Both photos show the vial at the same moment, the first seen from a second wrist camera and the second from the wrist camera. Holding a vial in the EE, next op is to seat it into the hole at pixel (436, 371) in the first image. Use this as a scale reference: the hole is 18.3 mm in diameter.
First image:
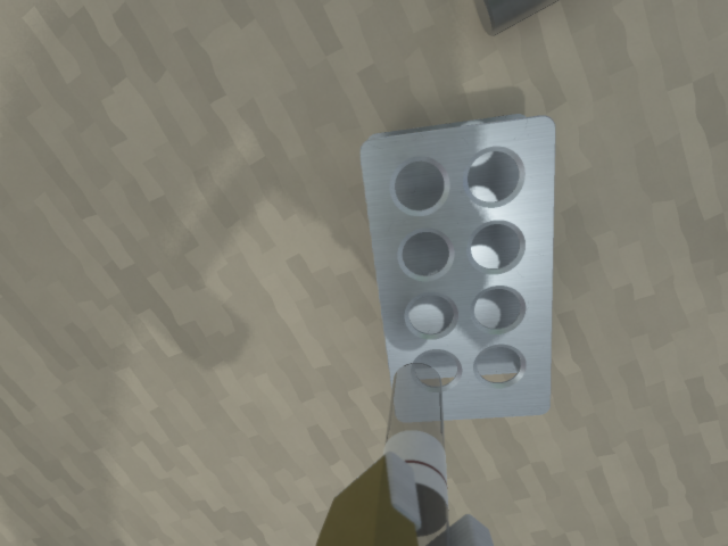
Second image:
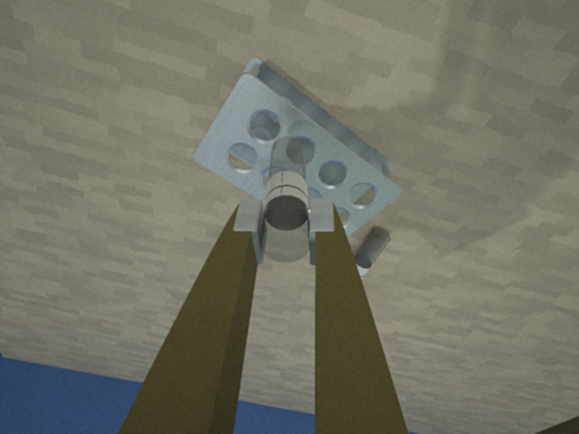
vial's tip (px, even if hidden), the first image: x=417, y=382
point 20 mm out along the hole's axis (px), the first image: x=440, y=400
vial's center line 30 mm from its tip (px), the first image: x=415, y=439
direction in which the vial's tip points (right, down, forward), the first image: [0.14, -0.34, 0.93]
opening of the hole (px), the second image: x=264, y=127
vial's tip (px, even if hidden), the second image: x=287, y=151
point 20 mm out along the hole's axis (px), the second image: x=260, y=142
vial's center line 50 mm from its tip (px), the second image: x=286, y=205
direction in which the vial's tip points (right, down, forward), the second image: [0.01, -0.61, 0.79]
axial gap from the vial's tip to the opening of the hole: 25.8 mm
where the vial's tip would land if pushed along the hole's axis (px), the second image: x=290, y=130
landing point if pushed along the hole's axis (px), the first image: x=415, y=345
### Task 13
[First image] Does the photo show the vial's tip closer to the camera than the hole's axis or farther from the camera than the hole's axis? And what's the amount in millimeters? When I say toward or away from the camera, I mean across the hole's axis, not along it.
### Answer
closer, 13.4 mm
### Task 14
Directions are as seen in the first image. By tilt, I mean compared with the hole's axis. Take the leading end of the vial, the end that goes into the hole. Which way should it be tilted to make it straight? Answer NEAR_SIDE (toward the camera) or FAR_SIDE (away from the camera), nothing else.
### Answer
NEAR_SIDE
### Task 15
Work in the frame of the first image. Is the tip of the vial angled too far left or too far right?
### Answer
Too far right
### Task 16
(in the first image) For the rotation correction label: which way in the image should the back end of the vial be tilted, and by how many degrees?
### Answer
Right, 3.2°
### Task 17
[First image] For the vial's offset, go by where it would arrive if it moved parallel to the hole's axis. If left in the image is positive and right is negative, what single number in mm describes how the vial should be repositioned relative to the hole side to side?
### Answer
-7.9 mm
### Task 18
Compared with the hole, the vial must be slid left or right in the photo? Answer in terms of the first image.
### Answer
Right
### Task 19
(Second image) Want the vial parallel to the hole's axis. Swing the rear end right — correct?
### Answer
no
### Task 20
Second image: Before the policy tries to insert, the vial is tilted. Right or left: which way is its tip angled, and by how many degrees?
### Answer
Left, 2.8 degrees
